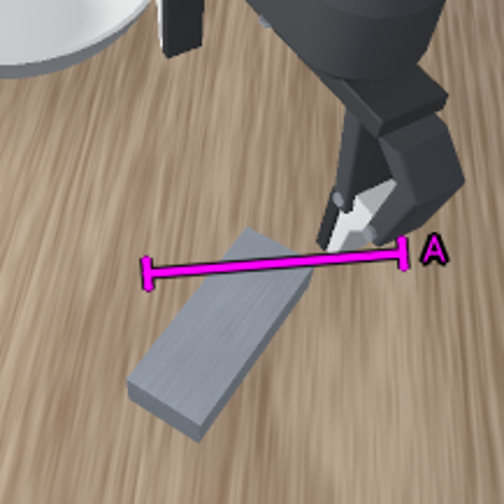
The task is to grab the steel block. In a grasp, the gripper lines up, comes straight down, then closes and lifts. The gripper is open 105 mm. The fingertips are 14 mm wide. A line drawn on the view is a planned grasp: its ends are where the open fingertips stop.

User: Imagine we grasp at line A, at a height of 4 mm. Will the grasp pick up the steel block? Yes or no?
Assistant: No
